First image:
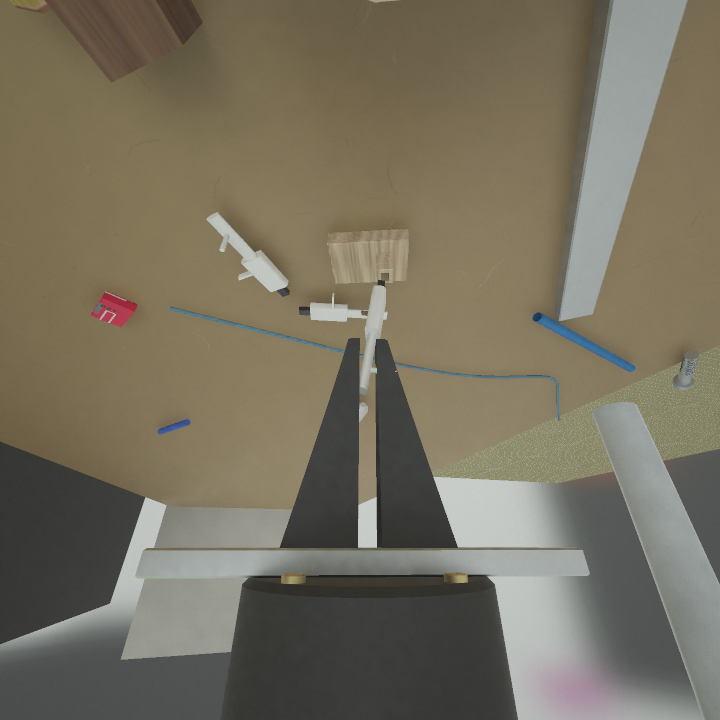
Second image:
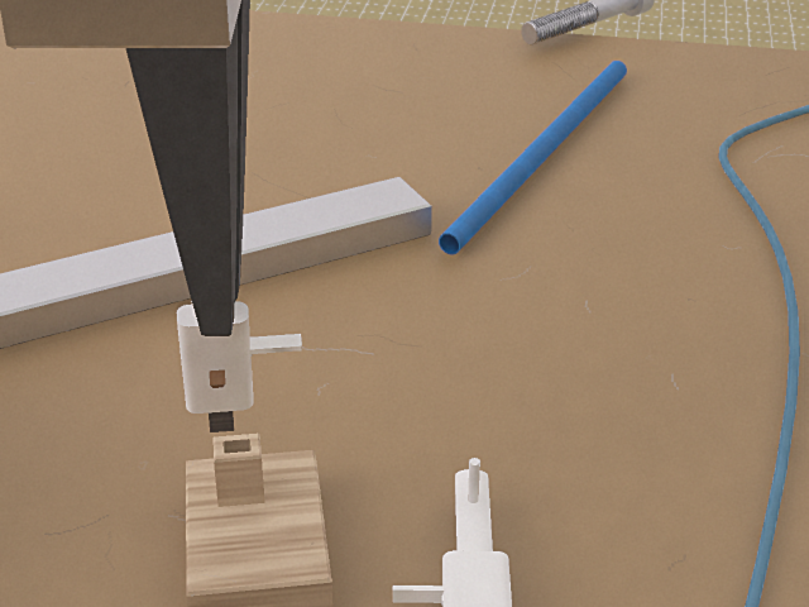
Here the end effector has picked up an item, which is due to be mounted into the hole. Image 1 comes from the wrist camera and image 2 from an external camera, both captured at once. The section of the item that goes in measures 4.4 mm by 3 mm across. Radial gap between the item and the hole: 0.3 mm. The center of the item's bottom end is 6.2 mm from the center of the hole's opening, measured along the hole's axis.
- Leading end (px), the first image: [381, 283]
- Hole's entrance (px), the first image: [384, 277]
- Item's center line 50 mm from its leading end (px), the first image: [362, 388]
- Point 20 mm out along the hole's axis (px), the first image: [386, 311]
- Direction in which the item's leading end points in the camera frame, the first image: [0.16, -0.86, 0.49]
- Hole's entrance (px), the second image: [237, 446]
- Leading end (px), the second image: [221, 426]
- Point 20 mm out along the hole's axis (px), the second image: [229, 357]
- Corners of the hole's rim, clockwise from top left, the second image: [223, 441], [250, 438], [250, 451], [223, 453]
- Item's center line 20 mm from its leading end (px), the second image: [215, 346]
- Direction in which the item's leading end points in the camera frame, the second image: [-0.04, 0.74, 0.67]
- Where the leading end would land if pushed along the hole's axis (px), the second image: [224, 452]
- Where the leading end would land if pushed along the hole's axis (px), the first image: [381, 273]
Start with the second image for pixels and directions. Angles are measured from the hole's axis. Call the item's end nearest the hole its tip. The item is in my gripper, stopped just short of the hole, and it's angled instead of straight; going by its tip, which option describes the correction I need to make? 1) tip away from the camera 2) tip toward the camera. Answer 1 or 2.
2
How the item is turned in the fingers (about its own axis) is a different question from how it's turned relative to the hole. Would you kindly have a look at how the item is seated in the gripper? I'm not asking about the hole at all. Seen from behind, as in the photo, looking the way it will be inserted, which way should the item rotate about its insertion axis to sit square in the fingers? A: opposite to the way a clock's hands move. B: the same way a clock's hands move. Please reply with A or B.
B
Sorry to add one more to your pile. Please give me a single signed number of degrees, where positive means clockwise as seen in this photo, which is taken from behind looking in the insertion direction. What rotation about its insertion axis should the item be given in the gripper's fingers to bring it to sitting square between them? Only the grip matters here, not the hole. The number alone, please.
8
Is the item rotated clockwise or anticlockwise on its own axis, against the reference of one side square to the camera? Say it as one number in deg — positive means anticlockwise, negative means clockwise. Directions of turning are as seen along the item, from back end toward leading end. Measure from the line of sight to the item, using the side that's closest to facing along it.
-1
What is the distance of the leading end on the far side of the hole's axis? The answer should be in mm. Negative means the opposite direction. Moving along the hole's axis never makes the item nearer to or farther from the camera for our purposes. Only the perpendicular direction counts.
-1.5
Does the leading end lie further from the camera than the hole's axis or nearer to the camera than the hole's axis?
Nearer
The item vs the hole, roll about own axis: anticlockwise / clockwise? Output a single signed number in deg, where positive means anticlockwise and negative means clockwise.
0
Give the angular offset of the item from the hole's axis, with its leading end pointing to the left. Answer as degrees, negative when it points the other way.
0
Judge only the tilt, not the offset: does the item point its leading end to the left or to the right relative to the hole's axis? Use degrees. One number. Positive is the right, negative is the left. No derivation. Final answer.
0
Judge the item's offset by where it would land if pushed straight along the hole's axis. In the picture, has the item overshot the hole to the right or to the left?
It has overshot to the left.
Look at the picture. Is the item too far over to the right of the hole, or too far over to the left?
left
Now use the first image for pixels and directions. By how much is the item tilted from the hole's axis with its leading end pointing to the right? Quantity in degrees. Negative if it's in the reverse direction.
9
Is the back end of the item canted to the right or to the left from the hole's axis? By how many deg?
Left, 9°
